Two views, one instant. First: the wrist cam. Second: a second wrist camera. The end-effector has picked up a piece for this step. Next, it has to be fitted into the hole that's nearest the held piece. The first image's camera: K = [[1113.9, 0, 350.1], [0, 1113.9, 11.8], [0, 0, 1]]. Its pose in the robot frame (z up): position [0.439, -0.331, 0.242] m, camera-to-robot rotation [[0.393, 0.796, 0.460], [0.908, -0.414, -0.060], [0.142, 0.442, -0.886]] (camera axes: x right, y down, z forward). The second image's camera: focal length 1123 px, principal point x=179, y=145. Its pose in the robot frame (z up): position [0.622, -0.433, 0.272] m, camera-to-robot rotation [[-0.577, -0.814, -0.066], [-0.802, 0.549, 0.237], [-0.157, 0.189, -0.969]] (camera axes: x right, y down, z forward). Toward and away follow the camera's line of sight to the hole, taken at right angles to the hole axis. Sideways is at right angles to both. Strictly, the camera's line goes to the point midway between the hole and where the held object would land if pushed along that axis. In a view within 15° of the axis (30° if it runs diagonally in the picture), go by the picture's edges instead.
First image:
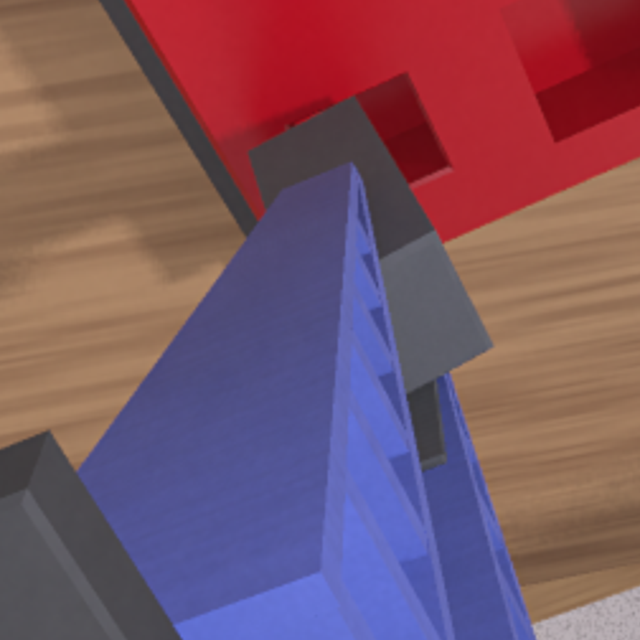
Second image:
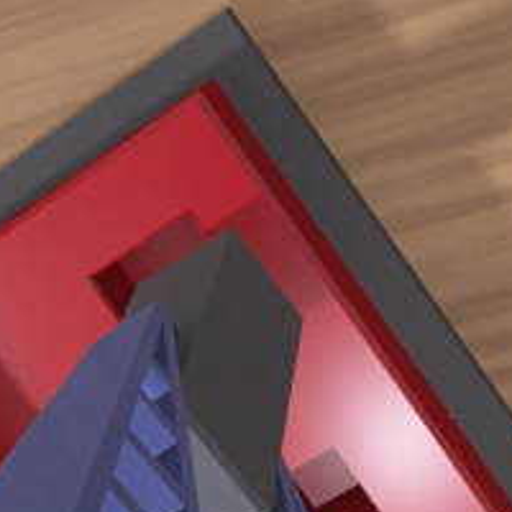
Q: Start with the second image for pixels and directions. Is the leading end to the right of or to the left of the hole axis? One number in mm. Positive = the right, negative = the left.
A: +9.3
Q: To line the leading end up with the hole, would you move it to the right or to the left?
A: left
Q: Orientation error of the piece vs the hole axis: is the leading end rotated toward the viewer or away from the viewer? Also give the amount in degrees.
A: toward, 10°
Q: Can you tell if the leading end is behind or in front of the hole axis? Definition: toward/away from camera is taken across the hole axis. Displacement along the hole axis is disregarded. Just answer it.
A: in front
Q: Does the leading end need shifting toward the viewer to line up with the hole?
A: no
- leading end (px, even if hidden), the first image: x=325, y=168
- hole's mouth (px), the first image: x=371, y=148
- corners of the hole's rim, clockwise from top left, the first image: x=289, y=127, x=404, y=75, x=449, y=169, x=339, y=217
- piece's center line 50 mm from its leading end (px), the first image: x=378, y=286
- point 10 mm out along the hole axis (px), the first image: x=378, y=174
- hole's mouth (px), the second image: x=175, y=296
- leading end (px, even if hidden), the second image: x=221, y=298
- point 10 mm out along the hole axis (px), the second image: x=168, y=311
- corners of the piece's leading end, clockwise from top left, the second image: x=147, y=283, x=232, y=231, x=296, y=314, x=210, y=362
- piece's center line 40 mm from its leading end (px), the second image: x=188, y=405
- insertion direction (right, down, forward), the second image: [0.16, -0.19, 0.97]
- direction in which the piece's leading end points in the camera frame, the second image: [0.19, -0.36, 0.91]
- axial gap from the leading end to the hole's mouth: 6.5 mm
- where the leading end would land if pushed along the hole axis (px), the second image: x=224, y=289
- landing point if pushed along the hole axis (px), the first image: x=321, y=152
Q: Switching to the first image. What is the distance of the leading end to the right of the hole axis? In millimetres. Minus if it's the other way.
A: -10.9
